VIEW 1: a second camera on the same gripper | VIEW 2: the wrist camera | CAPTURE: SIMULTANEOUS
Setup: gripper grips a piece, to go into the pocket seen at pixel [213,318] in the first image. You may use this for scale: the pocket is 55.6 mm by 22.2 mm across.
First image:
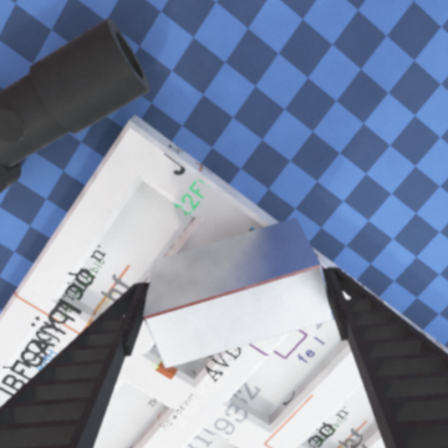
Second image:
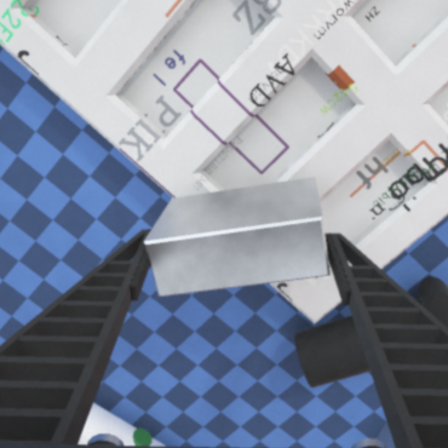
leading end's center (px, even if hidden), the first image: [231, 261]
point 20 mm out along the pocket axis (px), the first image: [212, 346]
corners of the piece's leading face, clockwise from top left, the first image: [155, 261], [294, 219], [305, 262], [171, 301]
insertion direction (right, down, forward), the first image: [-0.03, -0.42, 0.91]
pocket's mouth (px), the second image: [275, 141]
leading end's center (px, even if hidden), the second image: [246, 211]
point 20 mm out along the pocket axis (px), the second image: [276, 155]
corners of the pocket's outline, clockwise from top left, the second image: [312, 57], [357, 105], [243, 214], [199, 174]
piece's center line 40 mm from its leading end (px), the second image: [237, 256]
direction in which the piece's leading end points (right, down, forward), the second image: [0.08, -0.38, 0.92]
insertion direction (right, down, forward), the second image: [0.04, -0.40, 0.92]
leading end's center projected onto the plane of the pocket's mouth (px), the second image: [247, 206]
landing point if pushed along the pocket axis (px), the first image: [231, 256]
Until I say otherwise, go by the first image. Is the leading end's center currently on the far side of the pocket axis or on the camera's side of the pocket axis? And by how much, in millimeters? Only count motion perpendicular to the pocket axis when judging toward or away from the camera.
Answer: camera's side, 25 mm
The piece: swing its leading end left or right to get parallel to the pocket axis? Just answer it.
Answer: right
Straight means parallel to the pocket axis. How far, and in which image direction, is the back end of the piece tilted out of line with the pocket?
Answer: 2° to the right
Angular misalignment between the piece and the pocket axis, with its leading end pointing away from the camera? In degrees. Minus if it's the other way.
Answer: -1
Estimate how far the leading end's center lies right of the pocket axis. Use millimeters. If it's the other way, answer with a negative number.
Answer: 7
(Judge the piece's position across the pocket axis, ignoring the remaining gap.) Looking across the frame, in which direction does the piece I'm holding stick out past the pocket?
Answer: To the right.
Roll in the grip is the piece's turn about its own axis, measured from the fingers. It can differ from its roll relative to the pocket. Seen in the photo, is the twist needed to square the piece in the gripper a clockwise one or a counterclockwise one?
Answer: It's a clockwise twist.
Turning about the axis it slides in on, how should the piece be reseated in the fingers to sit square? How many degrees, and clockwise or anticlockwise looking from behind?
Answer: 11 degrees clockwise
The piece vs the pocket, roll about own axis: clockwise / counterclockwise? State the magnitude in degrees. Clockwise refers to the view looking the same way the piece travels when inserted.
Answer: clockwise, 36°
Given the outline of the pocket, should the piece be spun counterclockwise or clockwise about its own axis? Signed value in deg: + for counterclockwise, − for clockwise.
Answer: 36
